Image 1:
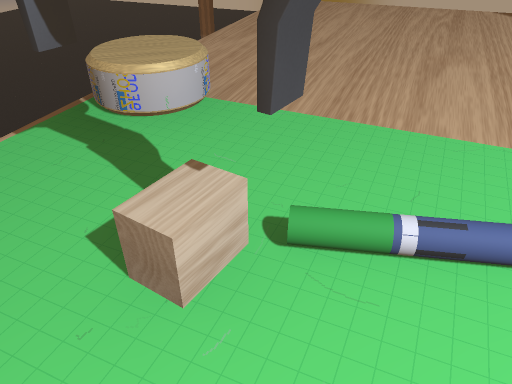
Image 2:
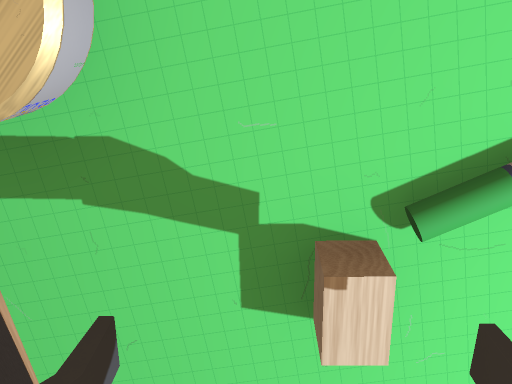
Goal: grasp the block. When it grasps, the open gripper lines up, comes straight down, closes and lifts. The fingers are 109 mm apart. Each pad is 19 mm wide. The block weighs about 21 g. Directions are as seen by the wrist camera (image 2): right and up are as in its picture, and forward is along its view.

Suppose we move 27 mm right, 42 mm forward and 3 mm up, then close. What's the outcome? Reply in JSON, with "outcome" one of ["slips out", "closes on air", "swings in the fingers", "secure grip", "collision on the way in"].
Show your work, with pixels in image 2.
Open fingertips: (217, 299) and (490, 304)
Their height above the table: 26 mm
Way in: clear.
The fingers overlap it by 6 mm from their tips.
Width at the pads: 27 mm
Once gripped, the pads press on it head-on.
Weight: about 21 g
Center of mass: (350, 300), 5 mm horizontally from the middle of where it's gripped
The pads can hold that.
Answer: {"outcome": "secure grip"}

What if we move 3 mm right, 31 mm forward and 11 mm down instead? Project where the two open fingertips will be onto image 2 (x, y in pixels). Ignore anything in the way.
(150, 344) and (440, 350)

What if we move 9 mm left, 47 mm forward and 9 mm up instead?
(132, 280) and (396, 285)

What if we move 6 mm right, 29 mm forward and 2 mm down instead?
(157, 321) and (451, 327)

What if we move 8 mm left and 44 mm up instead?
(92, 200) and (449, 205)

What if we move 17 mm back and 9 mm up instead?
(96, 331) and (506, 339)
